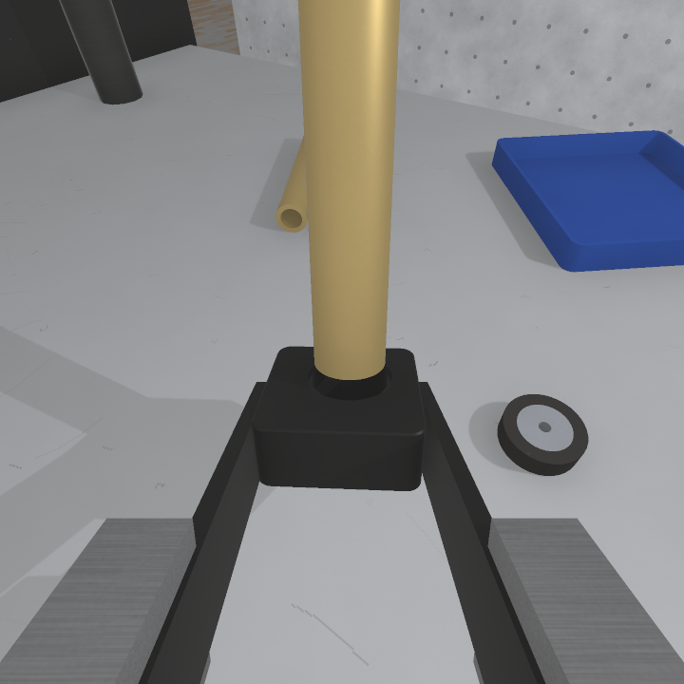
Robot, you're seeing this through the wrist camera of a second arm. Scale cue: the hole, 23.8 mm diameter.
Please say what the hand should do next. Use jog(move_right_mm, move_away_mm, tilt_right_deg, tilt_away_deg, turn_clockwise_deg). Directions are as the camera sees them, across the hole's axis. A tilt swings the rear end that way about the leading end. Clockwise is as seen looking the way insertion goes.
jog(0.0, 0.0, 0, 0, 0)
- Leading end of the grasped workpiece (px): [349, 361]
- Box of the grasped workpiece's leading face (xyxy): [314, 344, 384, 380]
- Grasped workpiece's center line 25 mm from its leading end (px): [349, 281]
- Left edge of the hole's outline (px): [310, 375]
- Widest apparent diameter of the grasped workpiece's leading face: 70 px
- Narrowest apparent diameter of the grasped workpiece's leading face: 35 px
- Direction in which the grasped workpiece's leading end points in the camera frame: [0.01, 0.89, 0.46]
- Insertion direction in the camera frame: [0.01, 0.89, 0.46]
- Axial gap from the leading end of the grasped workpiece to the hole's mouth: 5.1 mm
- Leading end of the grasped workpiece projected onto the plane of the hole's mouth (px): [349, 375]
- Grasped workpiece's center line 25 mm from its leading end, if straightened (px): [349, 281]
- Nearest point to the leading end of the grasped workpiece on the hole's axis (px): [349, 361]
